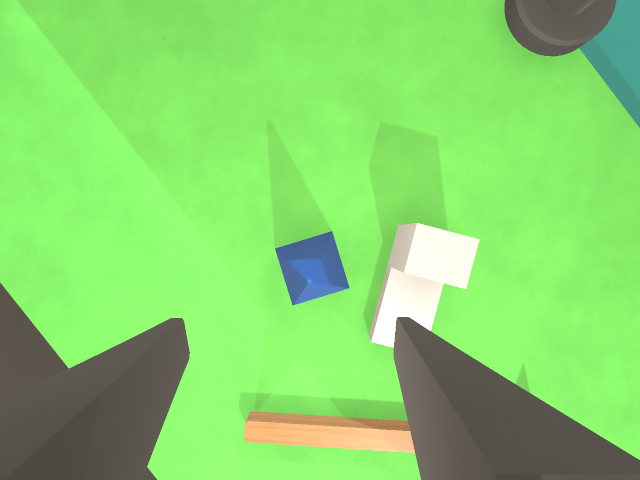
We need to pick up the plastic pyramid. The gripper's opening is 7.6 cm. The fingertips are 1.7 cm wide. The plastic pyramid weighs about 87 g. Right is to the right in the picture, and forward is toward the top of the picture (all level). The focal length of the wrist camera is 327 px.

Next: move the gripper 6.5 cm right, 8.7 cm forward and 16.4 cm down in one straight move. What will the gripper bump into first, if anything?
Nothing

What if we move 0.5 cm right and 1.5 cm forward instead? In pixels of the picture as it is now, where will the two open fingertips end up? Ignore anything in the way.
[200, 294] and [408, 293]

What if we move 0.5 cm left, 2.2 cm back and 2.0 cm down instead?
[195, 373] and [372, 372]

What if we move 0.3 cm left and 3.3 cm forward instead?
[179, 247] and [387, 246]
